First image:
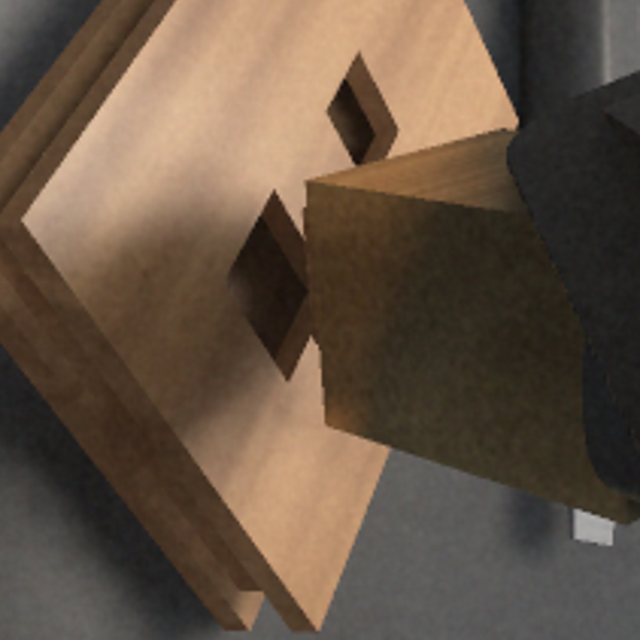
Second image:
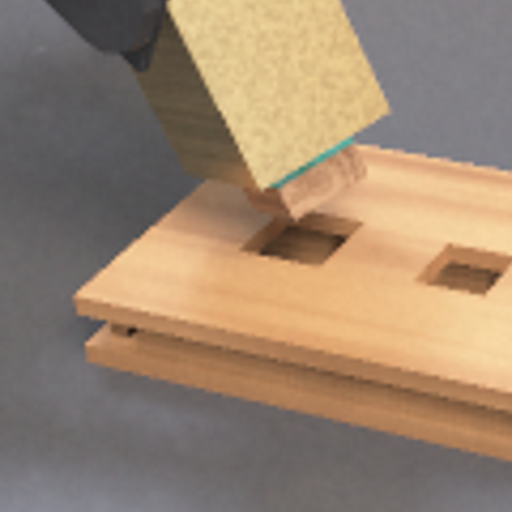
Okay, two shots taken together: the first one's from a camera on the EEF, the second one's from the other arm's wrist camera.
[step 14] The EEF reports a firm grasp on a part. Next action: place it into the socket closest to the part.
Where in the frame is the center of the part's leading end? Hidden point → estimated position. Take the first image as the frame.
(355, 259)
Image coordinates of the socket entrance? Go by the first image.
(281, 285)
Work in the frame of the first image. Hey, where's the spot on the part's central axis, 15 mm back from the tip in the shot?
(476, 284)
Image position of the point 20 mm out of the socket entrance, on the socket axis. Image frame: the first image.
(471, 260)
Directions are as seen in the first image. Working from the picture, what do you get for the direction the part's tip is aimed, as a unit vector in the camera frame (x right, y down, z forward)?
[-0.68, -0.16, 0.72]
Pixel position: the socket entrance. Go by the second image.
(302, 236)
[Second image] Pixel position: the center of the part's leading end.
(311, 194)
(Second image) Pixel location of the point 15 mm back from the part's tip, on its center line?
(263, 97)
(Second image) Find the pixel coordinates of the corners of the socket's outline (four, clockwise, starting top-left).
(238, 250), (285, 206), (365, 222), (320, 267)
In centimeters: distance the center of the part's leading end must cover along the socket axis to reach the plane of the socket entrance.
0.73 cm
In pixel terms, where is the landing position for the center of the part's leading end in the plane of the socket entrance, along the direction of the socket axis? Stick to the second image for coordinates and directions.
(317, 239)
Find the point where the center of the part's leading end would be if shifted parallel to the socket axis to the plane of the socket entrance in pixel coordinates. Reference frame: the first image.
(290, 268)
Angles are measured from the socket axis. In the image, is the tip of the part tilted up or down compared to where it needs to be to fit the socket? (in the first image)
up
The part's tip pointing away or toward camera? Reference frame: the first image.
away
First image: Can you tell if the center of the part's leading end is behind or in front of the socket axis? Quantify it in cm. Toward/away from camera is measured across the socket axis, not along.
0.20 cm behind
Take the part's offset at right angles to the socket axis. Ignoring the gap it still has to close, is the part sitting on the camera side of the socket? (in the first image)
No
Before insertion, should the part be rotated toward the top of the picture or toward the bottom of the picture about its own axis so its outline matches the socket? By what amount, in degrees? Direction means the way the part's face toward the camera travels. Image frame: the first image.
29° down
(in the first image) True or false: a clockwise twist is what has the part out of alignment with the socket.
True
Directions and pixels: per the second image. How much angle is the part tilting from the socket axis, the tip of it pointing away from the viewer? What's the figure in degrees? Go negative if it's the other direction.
-11
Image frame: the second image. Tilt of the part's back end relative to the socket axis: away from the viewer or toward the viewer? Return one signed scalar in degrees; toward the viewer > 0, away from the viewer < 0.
-11
